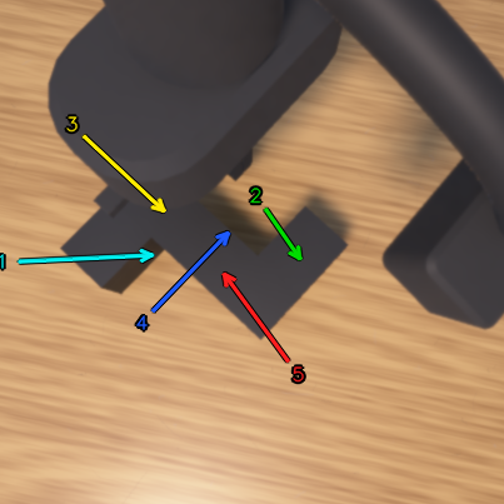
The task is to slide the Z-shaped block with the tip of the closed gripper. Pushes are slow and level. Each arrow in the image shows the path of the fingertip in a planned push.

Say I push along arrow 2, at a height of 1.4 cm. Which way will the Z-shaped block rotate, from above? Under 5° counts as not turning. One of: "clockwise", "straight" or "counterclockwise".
clockwise
